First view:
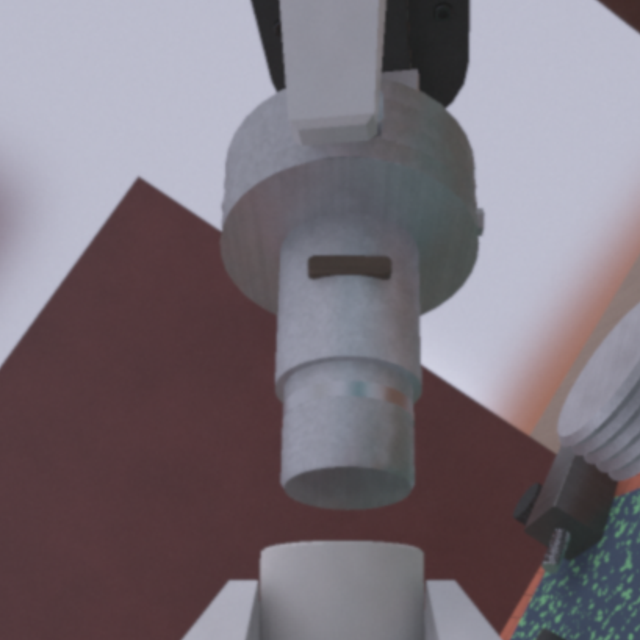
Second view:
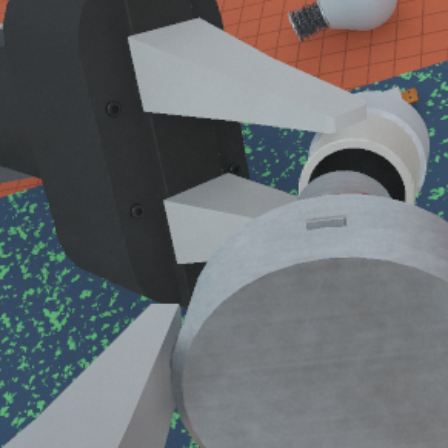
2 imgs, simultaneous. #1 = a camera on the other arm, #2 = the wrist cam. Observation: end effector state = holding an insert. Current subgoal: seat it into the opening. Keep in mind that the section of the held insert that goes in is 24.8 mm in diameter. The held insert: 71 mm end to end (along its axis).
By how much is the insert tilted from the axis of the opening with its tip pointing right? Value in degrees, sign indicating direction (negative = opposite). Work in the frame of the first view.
0
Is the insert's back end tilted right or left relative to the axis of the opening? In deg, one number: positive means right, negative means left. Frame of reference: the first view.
0
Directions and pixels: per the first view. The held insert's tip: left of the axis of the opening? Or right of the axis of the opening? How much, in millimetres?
Right, 1.0 mm
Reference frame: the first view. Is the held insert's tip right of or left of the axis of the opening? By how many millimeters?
Right, 1.0 mm
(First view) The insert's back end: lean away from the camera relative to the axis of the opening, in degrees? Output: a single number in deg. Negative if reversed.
8
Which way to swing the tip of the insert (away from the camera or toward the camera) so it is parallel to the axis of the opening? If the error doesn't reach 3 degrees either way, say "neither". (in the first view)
Away
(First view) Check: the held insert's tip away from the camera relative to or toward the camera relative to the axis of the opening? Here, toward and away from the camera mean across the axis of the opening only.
Toward
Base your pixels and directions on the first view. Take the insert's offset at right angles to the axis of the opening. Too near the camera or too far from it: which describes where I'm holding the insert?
Too near the camera.
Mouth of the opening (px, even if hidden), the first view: (342, 552)
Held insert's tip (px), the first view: (347, 489)
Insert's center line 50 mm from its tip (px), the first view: (349, 259)
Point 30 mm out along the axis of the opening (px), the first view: (342, 395)
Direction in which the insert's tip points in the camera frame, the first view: [-0.01, 0.94, -0.33]
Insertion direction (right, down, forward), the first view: [0.00, 0.98, -0.19]
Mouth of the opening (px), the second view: (356, 194)
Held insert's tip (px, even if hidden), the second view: (344, 217)
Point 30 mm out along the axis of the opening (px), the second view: (338, 246)
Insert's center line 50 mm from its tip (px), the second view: (344, 323)
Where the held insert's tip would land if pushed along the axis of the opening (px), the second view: (350, 199)
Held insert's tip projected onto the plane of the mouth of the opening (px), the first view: (347, 551)
